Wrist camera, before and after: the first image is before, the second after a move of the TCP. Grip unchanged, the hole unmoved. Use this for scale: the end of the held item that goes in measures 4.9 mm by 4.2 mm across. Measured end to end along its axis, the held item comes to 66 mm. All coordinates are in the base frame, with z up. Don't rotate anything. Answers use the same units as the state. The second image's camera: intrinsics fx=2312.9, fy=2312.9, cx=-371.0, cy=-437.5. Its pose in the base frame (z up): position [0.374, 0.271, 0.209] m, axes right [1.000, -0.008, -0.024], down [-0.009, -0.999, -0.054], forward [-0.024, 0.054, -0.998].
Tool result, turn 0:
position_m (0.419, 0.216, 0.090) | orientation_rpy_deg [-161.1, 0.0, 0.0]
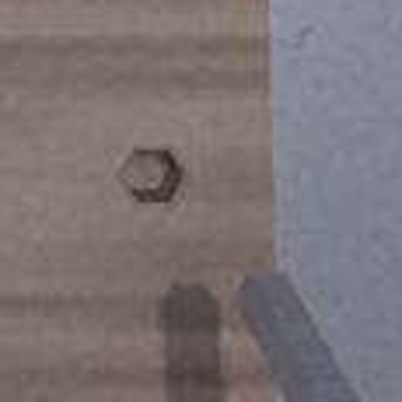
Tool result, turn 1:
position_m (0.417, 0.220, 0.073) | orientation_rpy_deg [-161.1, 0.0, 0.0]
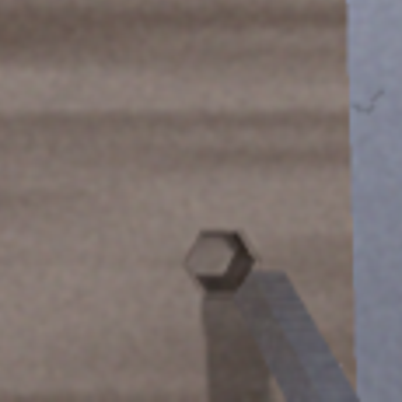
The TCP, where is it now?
(0.417, 0.220, 0.073)
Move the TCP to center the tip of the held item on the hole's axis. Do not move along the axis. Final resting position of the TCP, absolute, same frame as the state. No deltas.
(0.416, 0.220, 0.073)
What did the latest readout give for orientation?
[-161.1, 0.0, 0.0]
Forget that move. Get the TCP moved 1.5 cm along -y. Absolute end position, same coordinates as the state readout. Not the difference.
(0.417, 0.205, 0.073)
